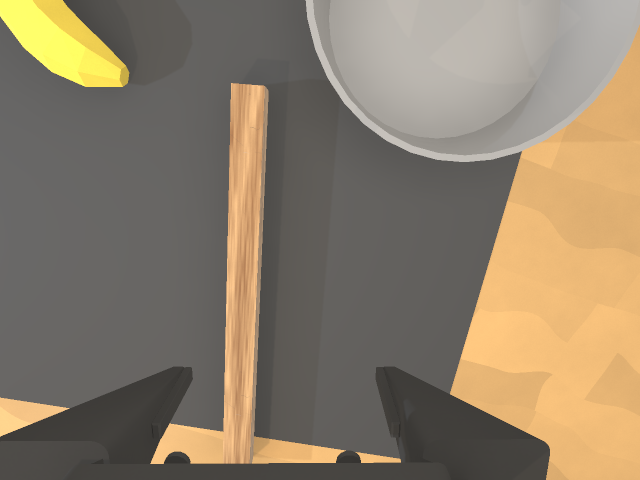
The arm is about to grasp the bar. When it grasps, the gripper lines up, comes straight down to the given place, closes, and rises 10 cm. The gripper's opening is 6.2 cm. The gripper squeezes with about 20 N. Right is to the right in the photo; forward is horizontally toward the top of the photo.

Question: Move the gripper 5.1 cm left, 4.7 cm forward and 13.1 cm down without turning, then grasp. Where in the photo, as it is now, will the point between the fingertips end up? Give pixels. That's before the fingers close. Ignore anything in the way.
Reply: (219, 193)

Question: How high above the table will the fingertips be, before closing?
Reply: 1.1 cm

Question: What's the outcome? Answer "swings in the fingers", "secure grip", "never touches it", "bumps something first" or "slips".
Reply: secure grip

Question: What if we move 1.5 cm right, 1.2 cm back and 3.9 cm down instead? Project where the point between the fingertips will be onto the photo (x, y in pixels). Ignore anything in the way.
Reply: (325, 348)

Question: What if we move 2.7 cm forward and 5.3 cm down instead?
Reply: (291, 254)

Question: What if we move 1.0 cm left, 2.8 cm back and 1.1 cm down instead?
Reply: (263, 422)

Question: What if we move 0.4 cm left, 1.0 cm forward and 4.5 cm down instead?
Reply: (281, 297)

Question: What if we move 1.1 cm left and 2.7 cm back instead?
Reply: (253, 442)

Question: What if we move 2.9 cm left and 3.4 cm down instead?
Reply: (222, 328)

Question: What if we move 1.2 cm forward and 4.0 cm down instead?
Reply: (290, 297)
